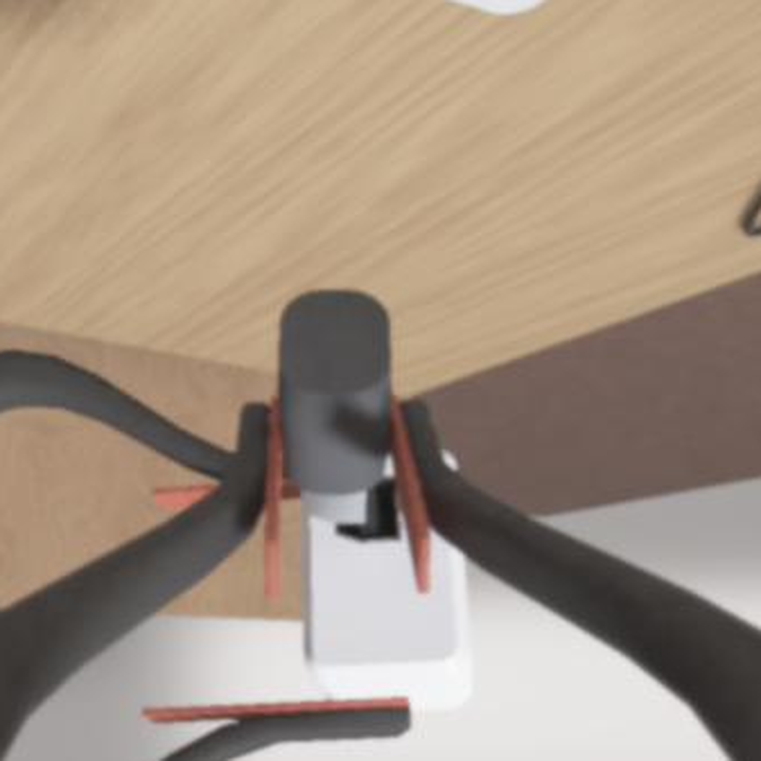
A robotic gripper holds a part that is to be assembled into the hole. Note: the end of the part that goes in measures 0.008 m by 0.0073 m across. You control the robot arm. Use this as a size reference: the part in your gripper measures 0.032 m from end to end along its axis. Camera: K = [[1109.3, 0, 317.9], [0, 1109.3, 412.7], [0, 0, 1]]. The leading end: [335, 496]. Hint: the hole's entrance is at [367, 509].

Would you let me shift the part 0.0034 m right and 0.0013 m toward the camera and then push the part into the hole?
No. Tilt the part's back end 9° left and 7° toward the camera, pivoting on its leading end. Then make that move, and slide it straight in.
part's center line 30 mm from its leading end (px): [334, 350]
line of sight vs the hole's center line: 21°
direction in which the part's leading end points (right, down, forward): [0.01, 0.57, 0.82]
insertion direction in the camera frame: [0.14, 0.43, 0.89]
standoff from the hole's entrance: 0.0043 m
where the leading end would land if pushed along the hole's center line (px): [339, 508]
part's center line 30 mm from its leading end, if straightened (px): [299, 391]
